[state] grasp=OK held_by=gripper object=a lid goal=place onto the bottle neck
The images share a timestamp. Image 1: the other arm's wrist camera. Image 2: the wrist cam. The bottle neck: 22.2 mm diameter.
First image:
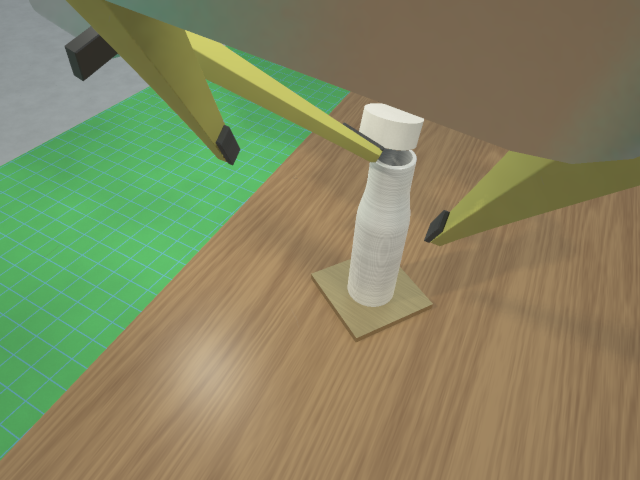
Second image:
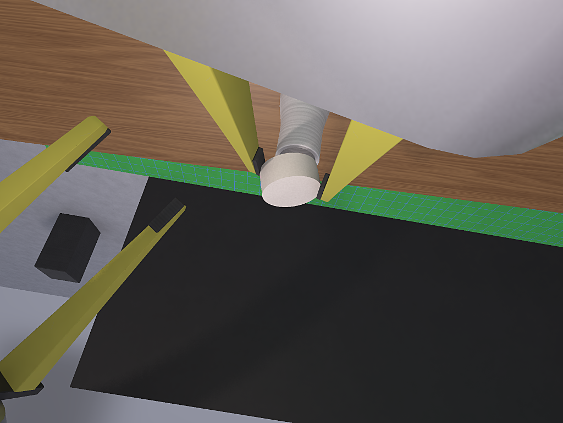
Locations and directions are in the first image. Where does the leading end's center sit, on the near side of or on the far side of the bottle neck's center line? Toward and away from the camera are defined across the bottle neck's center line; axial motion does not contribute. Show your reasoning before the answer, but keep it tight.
The first image: leading end at (387, 139), bottle neck at (394, 155)
The second image: leading end at (288, 169), bottle neck at (297, 159)
Let g be the gap along the axis, d the offset away from the first image's camera, and s the offset to the right in the first image
s ≈ -4.3 mm
In the first image it looks 6.7 mm out along the axis: 0.84 g + 0.55 d + 0.01 s = 6.7
In the second image it looks -3.5 mm across the axis (right is positive): 0.96 d + 0.27 s = -3.5
Solving: g = 9.6 mm, d = -2.4 mm
=> near side
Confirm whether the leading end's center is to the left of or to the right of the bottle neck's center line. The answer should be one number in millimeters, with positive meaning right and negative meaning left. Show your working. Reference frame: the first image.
Leading end at (387, 139), bottle neck at (394, 155)
Gap along the axis ≈ 9.7 mm
Pushed straight on, it lands at (384, 156)
Its miss has a component of 8.9 px left
Scale that way ≈ 2.08 px/mm
Offset = 8.9 / 2.08 = 4.3 mm
=> -4.3
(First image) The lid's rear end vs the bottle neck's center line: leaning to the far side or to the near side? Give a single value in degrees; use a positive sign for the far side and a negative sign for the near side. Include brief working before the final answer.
Leading end at (387, 139)
10 mm back along its center line: (392, 118)
If it were straight, that would be at (390, 120)
The difference has a component of 2.7 px to the far side
At about 1.11 px/mm, that's 2.7 / 1.11 = 2.4 mm
Its rear end leans asin(2.4 / 10) = 14° that way, so its leading end points to the near side
=> 14
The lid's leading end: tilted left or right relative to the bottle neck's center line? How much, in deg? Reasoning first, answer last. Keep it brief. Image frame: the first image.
Leading end at (387, 139)
10 mm back along its center line: (392, 118)
If it were straight, that would be at (390, 120)
The difference has a component of 1.9 px right
At about 2.2 px/mm, that's 1.9 / 2.2 = 0.9 mm
Its rear end leans asin(0.9 / 10) = 5° that way, so its leading end points left
=> left, 5°
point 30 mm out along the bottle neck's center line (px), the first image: (403, 98)
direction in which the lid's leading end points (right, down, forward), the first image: [-0.17, 0.85, 0.49]
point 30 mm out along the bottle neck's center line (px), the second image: (289, 211)
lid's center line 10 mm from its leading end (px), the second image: (291, 187)
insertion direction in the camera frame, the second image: [0.14, -0.86, 0.48]
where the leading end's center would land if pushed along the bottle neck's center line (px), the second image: (290, 153)
